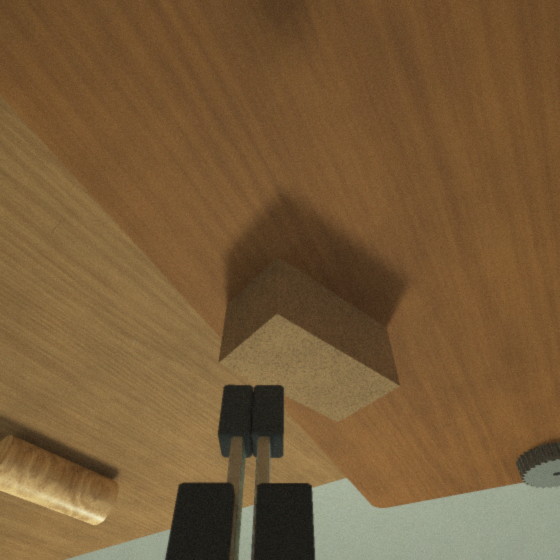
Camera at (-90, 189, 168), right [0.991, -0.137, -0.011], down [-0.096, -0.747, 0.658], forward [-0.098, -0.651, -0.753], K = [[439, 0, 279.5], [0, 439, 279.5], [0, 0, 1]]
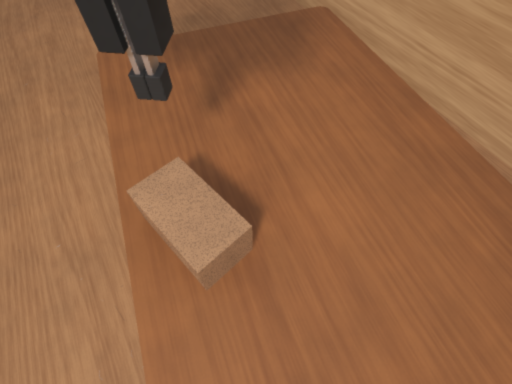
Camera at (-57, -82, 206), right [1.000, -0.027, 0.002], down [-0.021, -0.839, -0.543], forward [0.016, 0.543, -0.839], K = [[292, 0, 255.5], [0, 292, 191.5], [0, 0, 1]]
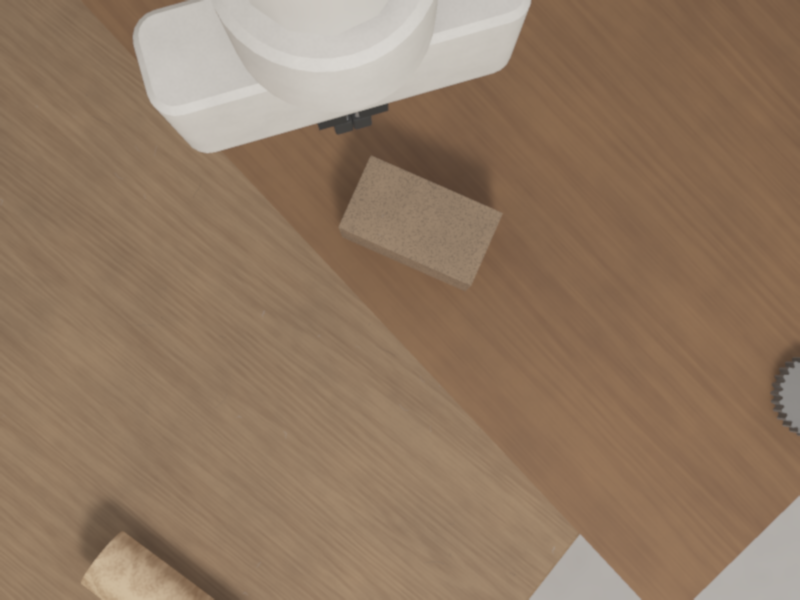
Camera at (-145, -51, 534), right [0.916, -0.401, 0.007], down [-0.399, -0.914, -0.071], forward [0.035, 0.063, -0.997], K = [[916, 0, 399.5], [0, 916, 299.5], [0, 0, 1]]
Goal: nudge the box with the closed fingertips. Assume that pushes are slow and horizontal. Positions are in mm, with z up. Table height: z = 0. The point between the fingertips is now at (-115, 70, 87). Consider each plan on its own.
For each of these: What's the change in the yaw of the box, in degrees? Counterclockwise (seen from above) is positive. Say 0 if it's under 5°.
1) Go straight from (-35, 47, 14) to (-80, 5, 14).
-28
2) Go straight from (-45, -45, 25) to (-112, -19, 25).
-34
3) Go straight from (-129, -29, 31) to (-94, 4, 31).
30
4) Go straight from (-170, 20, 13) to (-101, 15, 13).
-31
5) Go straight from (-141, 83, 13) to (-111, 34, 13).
0
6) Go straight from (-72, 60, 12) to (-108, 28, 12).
35
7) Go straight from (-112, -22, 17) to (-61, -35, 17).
14
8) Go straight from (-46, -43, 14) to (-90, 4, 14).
0
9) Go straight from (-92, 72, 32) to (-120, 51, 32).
21
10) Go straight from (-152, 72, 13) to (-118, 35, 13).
0
